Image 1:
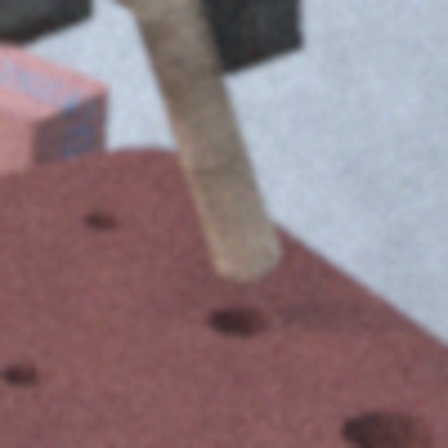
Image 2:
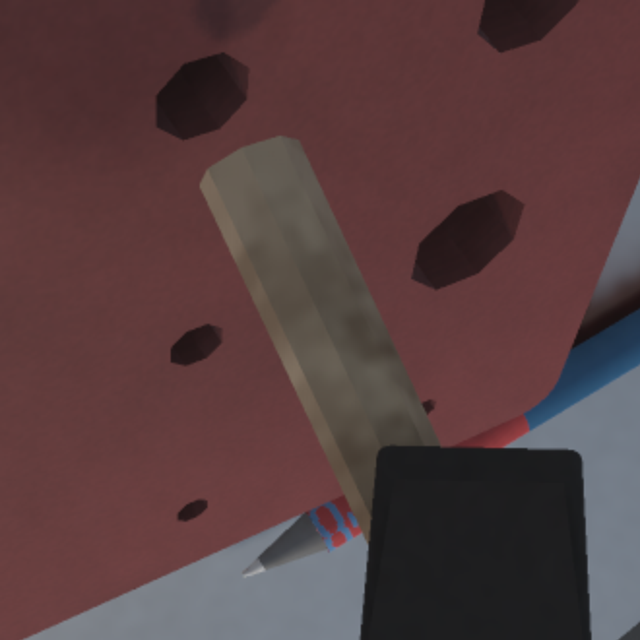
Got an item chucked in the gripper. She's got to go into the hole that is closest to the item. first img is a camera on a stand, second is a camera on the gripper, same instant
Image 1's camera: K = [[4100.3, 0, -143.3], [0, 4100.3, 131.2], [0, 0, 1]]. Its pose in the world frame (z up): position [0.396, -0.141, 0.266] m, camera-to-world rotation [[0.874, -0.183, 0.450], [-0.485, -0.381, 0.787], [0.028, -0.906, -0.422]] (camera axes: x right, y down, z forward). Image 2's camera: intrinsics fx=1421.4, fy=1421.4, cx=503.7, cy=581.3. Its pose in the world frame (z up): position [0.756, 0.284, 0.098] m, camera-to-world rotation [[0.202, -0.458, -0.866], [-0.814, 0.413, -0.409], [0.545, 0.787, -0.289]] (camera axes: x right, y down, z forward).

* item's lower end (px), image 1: [249, 259]
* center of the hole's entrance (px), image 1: [238, 322]
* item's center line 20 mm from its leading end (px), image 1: [209, 138]
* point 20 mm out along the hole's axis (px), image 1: [249, 182]
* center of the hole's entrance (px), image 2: [202, 97]
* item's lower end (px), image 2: [249, 162]
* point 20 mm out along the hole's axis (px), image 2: [331, 280]
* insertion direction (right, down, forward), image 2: [-0.54, -0.79, 0.29]
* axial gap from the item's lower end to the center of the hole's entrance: 8 mm
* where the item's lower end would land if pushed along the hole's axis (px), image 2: [195, 86]
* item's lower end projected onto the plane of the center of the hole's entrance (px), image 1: [244, 318]
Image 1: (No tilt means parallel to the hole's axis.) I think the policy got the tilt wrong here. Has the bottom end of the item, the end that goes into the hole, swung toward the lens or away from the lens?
away
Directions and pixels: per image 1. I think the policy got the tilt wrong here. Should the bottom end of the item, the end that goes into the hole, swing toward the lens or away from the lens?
toward
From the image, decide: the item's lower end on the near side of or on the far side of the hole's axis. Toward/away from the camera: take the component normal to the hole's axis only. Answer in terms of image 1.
far side
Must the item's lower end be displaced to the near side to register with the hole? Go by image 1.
yes
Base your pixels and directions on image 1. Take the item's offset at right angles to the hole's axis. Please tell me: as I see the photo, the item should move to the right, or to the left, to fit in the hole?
To the left
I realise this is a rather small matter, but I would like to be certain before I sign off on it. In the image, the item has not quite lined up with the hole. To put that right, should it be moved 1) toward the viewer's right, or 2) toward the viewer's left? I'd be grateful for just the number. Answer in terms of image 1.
2
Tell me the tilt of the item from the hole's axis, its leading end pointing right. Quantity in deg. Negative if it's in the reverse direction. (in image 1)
18
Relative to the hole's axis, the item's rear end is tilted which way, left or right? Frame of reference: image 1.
left
